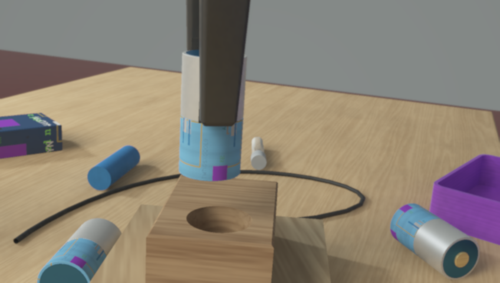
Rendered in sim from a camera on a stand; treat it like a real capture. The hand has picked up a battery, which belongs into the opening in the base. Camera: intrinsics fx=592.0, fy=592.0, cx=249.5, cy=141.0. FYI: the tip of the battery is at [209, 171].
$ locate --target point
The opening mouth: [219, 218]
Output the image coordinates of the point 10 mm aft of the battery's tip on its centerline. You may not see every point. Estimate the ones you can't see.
[210, 148]
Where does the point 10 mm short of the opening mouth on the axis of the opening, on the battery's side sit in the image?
[220, 197]
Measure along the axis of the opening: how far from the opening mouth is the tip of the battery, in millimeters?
22 mm
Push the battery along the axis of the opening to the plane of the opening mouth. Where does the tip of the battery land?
[207, 219]
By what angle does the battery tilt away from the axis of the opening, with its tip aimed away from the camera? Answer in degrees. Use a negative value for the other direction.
0
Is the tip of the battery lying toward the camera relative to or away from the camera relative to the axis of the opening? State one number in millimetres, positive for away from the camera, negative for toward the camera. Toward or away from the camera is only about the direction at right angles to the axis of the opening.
-1
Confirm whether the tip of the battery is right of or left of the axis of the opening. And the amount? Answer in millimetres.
5 mm left
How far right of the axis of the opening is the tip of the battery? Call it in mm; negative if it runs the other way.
-5
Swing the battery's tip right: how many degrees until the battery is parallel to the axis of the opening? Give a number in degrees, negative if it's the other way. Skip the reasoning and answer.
0
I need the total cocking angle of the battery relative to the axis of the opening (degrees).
0
